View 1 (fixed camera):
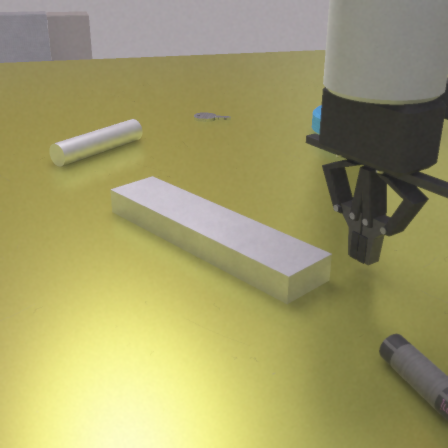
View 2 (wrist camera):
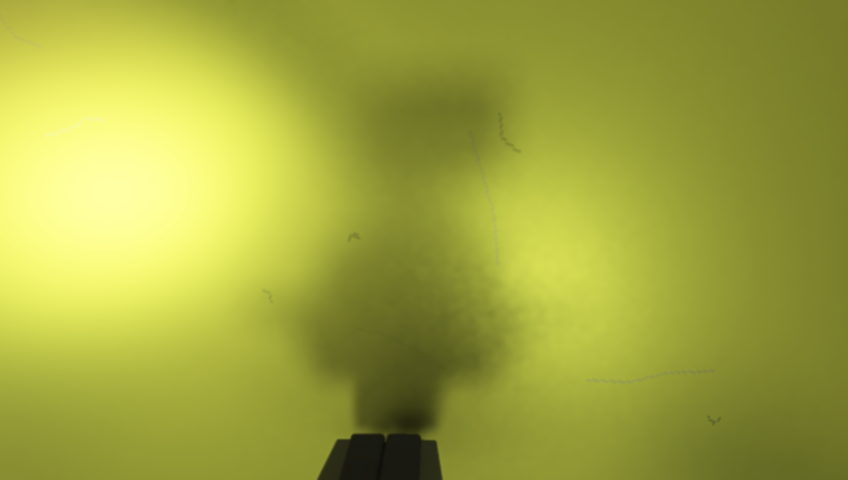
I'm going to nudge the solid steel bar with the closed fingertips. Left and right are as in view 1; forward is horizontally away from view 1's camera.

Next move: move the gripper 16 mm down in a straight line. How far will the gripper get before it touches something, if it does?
About 10 mm
